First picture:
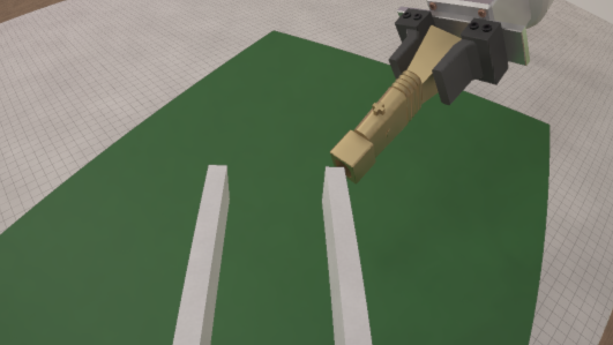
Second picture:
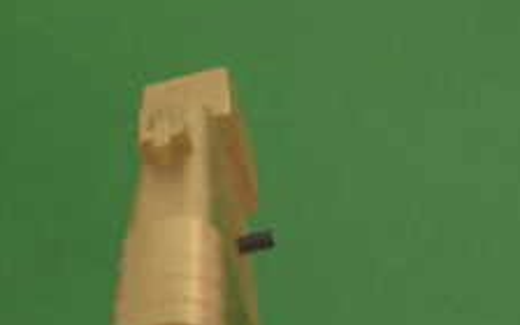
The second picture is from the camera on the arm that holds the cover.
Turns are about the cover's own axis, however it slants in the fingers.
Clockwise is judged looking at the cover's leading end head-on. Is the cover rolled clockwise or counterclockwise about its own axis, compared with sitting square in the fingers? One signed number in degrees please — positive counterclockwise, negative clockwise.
-17.2
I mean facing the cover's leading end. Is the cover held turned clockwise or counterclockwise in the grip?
Clockwise
